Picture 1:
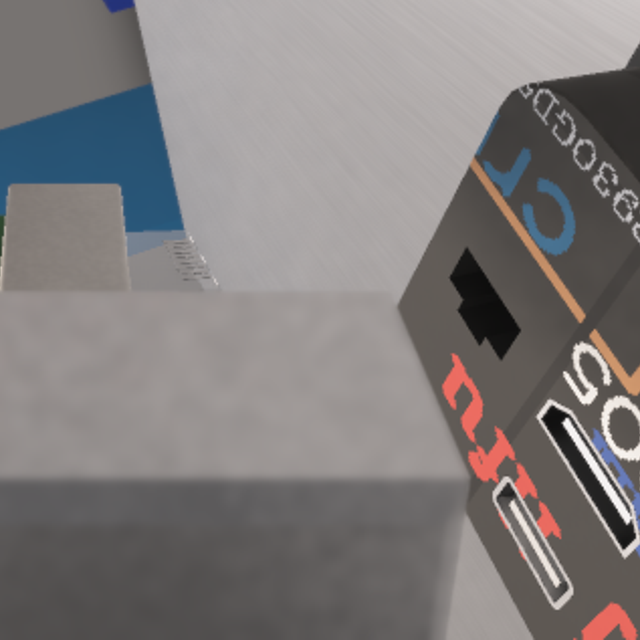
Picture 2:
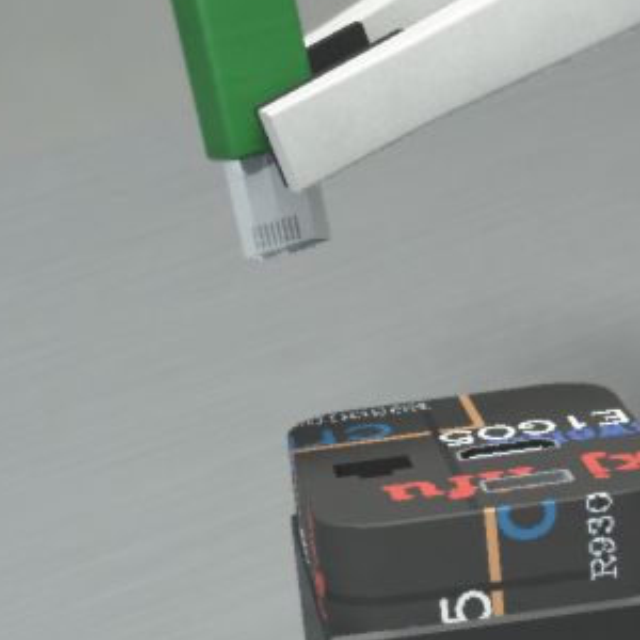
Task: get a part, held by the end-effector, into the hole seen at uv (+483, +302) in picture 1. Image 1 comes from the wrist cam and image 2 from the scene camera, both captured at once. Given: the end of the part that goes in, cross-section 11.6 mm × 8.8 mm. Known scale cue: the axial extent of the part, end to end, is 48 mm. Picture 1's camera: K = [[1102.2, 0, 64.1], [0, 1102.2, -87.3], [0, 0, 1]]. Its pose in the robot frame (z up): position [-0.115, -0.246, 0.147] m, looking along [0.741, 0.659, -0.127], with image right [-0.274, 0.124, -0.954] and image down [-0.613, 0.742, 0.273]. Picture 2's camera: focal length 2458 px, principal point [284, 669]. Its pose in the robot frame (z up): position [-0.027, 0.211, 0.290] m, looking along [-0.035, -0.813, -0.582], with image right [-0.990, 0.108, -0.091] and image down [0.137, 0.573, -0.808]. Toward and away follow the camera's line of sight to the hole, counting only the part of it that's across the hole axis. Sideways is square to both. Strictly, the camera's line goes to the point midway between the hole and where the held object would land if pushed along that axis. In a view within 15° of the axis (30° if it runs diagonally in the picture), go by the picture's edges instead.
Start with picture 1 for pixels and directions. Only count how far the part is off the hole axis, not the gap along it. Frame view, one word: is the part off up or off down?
up
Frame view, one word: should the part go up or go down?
down
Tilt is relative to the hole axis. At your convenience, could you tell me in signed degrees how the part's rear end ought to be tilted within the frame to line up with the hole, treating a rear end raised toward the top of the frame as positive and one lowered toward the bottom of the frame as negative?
-7.3°
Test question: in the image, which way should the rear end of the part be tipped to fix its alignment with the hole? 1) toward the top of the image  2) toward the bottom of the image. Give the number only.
2
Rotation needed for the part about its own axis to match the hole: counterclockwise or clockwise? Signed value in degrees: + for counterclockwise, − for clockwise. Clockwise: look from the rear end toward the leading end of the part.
-19.7
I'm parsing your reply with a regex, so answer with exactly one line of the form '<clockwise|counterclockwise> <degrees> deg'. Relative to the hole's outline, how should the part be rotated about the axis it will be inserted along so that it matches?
clockwise 19.7 deg
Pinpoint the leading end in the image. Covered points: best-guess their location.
[199, 282]
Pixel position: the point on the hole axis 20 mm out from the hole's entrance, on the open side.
[340, 334]
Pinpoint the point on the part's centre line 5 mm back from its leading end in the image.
[160, 283]
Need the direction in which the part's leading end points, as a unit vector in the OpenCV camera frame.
[0.97, 0.04, 0.26]
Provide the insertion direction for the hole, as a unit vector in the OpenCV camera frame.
[0.96, -0.08, 0.28]
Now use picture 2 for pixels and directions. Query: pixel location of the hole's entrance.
[372, 466]
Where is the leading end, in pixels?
[288, 248]
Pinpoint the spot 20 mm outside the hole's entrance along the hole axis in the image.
[359, 340]
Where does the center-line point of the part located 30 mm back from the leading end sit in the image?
[243, 46]
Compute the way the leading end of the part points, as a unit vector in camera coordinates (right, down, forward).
[0.22, 0.93, 0.29]
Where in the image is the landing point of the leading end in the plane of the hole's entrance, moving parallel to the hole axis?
[314, 470]
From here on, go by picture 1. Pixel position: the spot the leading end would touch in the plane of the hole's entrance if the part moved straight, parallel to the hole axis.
[450, 233]
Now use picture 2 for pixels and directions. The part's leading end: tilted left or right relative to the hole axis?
Right
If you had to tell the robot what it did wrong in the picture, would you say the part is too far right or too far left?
I'd say it's too far left.
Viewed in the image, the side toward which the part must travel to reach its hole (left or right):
Right
